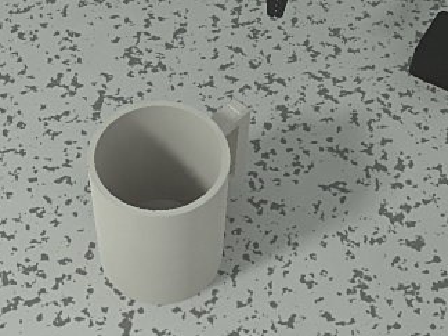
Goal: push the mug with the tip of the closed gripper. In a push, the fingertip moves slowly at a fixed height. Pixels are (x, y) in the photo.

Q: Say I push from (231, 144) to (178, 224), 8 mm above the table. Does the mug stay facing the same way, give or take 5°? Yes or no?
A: Yes
